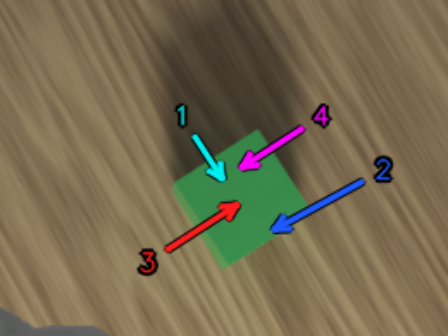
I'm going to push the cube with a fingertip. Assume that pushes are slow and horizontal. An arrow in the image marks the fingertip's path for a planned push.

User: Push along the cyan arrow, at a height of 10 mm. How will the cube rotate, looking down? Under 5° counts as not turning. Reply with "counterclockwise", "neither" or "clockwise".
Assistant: neither
